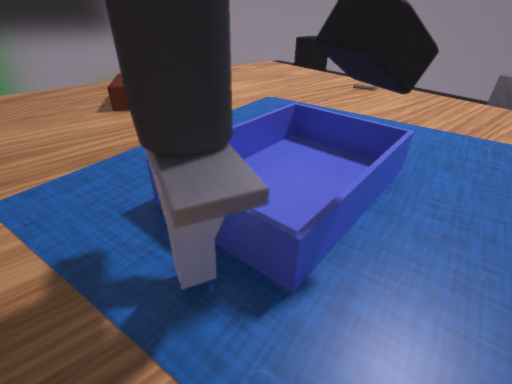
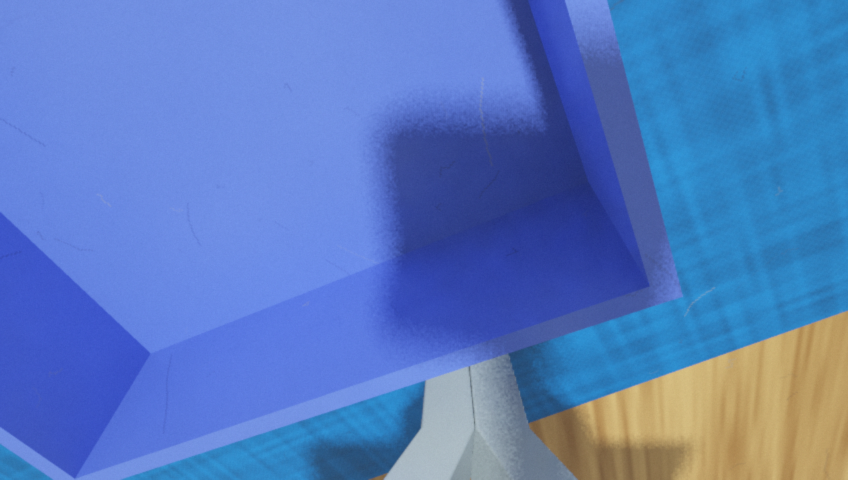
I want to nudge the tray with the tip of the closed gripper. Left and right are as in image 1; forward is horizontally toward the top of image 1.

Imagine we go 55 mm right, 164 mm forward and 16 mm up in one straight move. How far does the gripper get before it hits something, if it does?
About 15 mm
